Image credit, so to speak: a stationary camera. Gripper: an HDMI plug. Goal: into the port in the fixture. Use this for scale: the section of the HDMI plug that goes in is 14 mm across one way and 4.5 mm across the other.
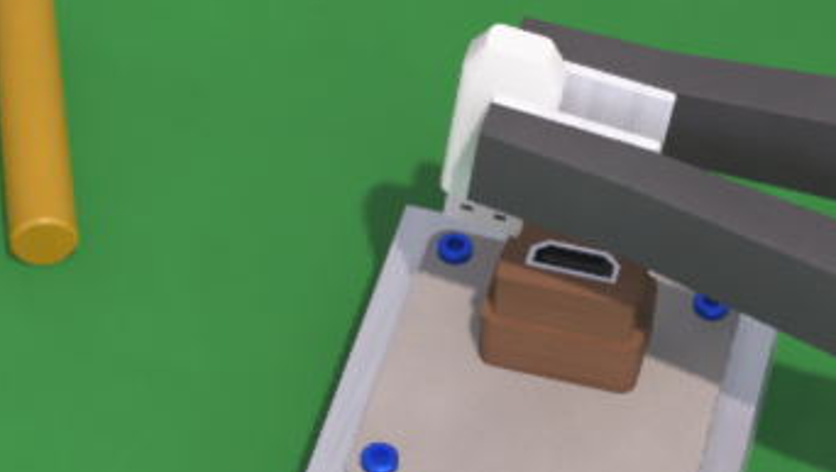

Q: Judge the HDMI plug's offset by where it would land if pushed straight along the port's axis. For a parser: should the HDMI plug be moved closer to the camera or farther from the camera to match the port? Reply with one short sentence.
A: It should be moved closer to the camera.
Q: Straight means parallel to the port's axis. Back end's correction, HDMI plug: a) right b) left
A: b
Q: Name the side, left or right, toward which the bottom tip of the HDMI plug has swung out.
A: left
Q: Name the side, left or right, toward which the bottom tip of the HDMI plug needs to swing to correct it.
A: right
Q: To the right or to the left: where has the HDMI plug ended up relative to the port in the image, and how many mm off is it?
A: To the left, 17 mm
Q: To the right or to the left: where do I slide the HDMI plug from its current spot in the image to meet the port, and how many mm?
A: To the right, 17 mm
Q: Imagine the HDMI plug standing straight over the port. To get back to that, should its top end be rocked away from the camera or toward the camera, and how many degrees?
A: Away from the camera, 5 degrees.
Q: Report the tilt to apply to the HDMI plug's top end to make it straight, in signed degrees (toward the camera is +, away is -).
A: -5°
